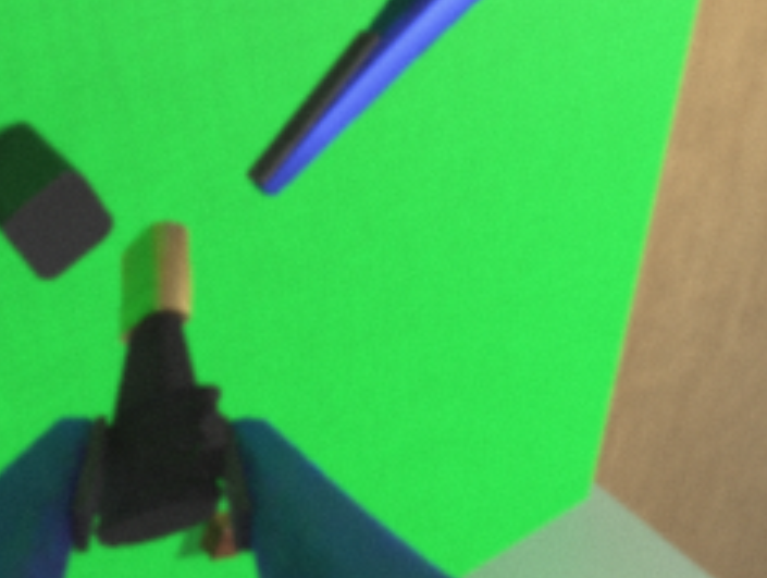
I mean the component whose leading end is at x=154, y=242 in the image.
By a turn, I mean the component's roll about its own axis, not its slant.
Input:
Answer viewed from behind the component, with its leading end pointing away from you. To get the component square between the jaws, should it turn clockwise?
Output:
no
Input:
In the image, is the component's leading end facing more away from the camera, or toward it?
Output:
away
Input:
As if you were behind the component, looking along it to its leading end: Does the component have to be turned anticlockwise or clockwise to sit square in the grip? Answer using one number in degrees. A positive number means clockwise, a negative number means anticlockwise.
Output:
-26
